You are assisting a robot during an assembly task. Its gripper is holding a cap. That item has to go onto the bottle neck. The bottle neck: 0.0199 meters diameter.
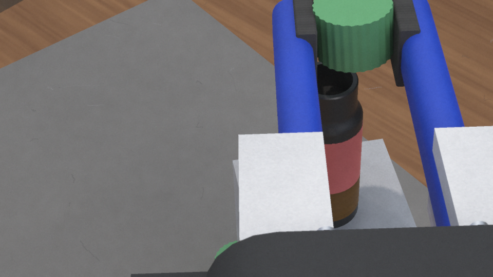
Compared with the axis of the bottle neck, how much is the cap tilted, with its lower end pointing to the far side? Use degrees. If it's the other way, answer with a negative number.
-4
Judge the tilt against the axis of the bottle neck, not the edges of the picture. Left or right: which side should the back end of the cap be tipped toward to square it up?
Right
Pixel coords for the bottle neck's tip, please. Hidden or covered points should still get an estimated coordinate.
(328, 79)
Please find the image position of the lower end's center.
(354, 50)
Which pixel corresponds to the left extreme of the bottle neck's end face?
(298, 78)
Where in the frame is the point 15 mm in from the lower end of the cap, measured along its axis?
(352, 10)
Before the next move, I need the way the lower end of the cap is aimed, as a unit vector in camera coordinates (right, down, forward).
[0.10, 0.77, 0.63]
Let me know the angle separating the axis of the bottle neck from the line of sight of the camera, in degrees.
49°
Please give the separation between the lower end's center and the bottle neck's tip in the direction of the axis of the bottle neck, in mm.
13 mm
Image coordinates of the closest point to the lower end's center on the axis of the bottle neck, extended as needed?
(329, 48)
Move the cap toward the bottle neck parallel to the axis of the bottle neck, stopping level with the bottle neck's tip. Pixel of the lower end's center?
(353, 80)
